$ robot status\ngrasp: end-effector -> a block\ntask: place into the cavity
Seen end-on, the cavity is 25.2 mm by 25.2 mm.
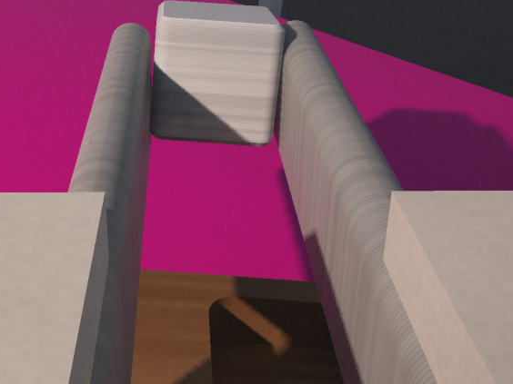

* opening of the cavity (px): [295, 355]
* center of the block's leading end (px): [207, 125]
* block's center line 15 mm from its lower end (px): [215, 42]
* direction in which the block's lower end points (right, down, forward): [-0.06, 0.95, 0.30]
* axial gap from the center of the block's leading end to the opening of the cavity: 21.5 mm
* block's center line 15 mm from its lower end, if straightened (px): [216, 45]
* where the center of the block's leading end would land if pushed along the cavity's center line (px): [197, 227]

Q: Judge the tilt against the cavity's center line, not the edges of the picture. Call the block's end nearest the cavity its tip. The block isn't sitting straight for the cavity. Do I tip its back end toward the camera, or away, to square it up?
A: Toward

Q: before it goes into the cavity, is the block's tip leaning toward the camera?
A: yes

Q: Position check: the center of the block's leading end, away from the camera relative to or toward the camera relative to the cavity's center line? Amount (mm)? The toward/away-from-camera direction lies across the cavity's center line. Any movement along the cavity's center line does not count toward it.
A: 29.5 mm away

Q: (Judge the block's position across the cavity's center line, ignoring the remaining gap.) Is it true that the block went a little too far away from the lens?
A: Yes
